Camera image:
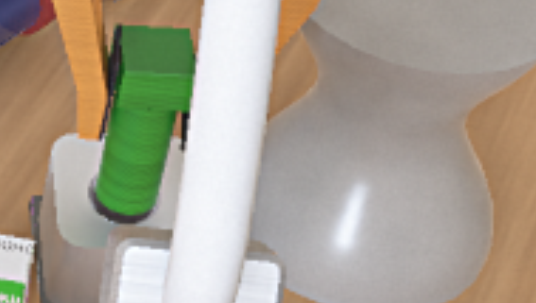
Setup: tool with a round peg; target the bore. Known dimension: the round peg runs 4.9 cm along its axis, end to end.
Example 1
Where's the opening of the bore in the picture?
(124, 195)
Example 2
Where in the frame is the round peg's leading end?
(125, 197)
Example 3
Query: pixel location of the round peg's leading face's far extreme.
(129, 180)
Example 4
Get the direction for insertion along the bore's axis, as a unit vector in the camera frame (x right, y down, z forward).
[-0.16, 0.54, 0.83]
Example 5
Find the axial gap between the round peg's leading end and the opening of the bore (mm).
5.1
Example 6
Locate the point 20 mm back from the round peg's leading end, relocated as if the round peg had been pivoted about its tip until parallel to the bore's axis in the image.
(137, 149)
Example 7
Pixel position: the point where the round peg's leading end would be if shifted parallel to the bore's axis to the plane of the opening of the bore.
(122, 208)
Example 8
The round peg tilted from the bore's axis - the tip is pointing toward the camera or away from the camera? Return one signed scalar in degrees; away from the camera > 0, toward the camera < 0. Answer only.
-9.7
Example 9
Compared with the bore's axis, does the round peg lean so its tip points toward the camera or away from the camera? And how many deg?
9.7 degrees toward
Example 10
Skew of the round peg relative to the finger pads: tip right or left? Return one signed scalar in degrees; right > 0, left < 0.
-0.1
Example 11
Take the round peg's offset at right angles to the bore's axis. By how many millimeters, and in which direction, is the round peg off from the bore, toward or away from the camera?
4.5 mm toward the camera
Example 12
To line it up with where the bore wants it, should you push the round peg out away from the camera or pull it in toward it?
Push out
